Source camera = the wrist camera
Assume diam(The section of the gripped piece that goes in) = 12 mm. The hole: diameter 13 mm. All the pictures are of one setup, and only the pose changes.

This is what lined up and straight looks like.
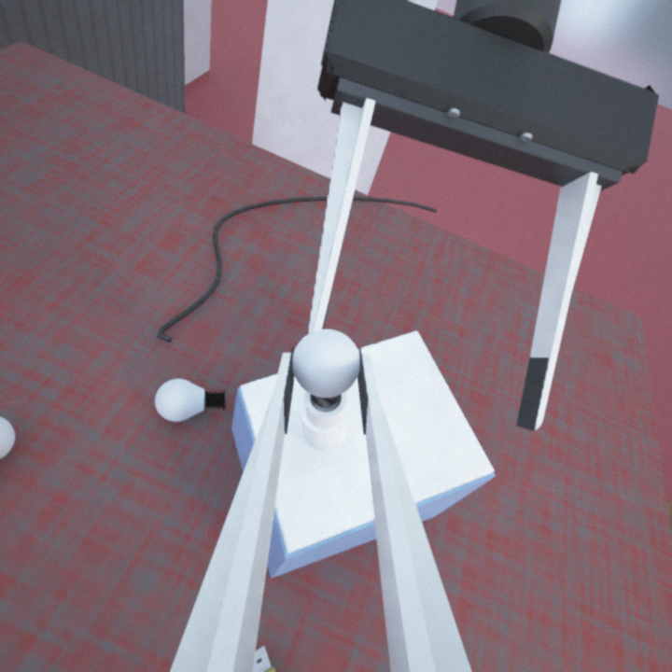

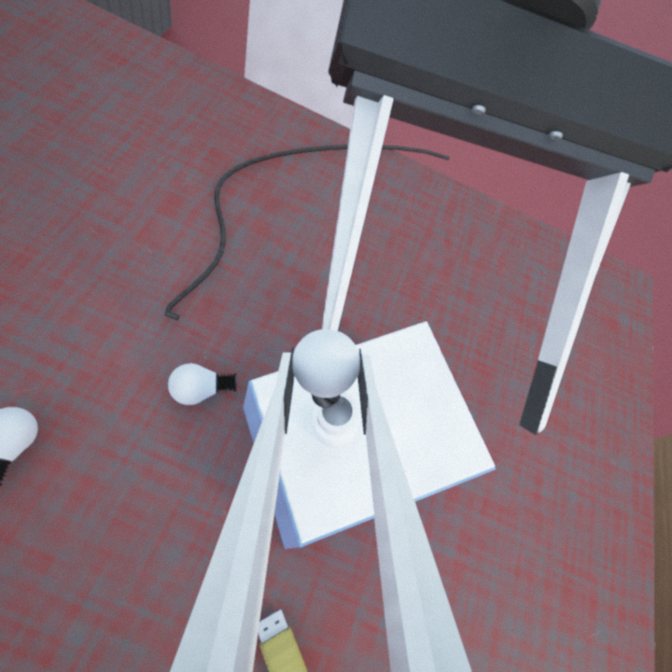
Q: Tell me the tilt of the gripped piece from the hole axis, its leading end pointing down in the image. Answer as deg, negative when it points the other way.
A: 11

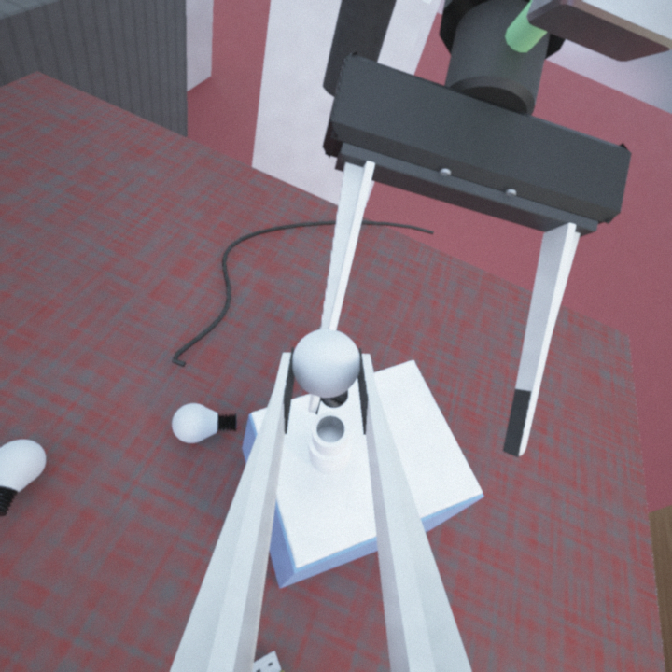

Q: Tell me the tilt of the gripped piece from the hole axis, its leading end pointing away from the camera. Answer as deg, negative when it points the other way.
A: 0

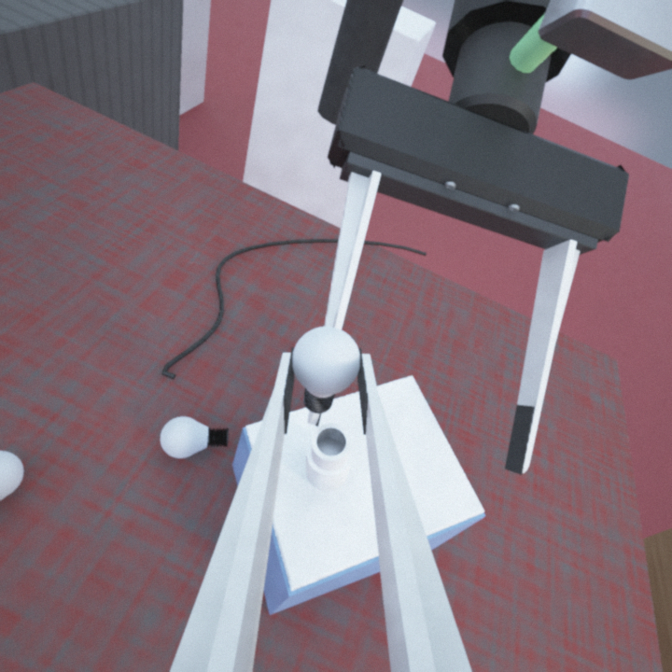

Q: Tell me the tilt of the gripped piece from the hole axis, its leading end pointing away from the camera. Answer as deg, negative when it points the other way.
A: -6

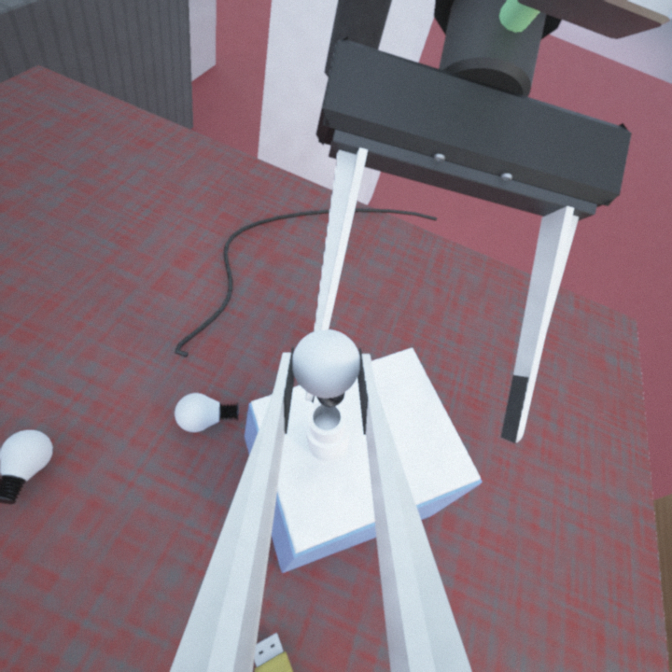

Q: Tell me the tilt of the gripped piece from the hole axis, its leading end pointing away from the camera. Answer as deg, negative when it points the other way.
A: 0

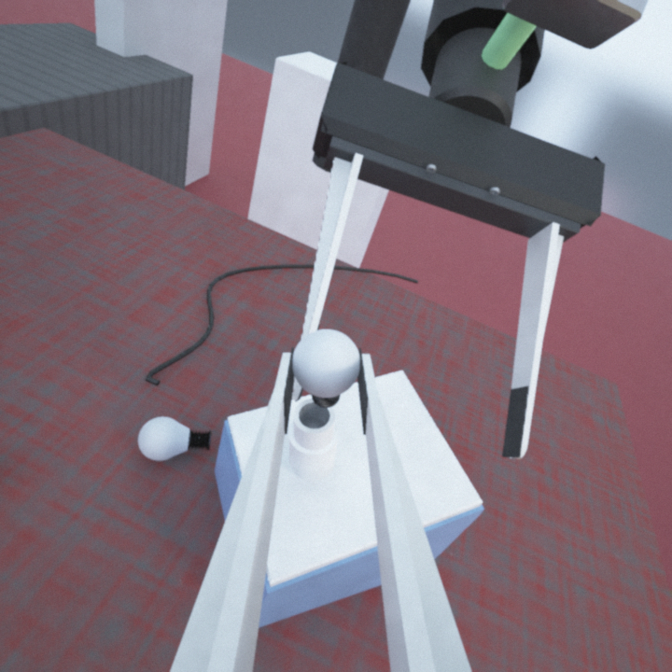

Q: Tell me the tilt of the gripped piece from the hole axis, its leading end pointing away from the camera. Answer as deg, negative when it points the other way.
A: 12

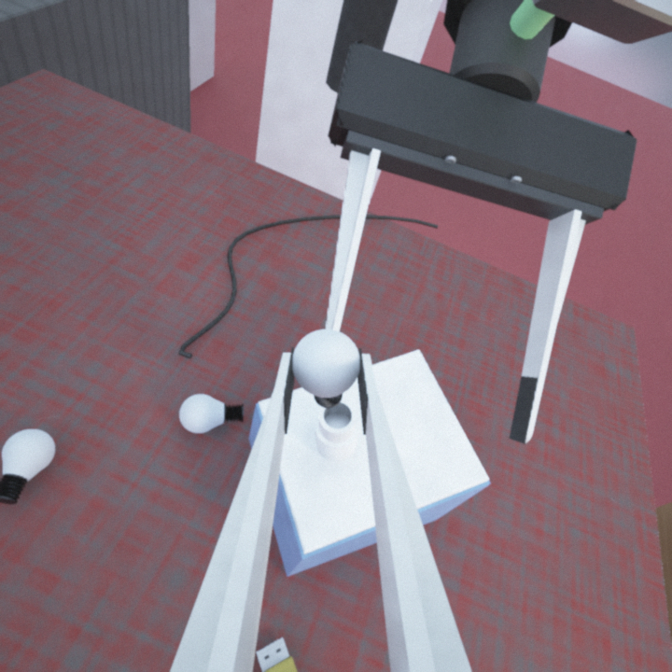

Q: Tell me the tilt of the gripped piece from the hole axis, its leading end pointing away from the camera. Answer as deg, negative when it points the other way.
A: 0

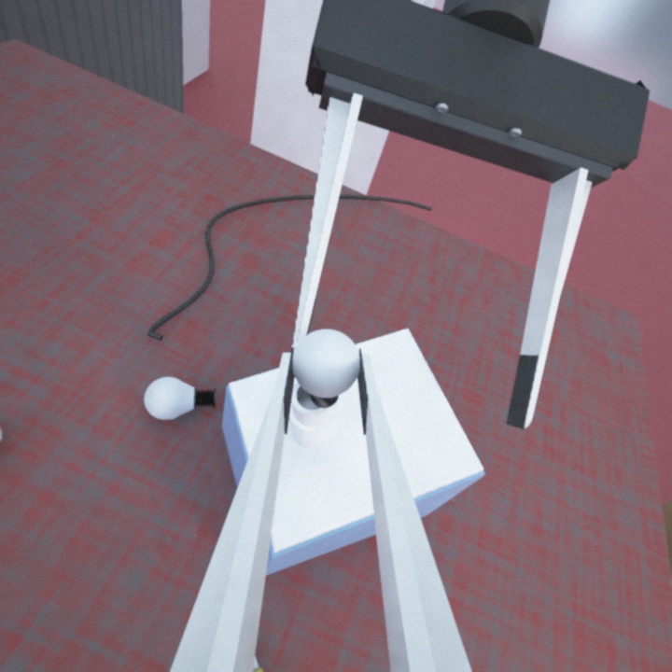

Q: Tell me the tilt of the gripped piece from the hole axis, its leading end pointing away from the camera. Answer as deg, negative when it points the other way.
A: 0
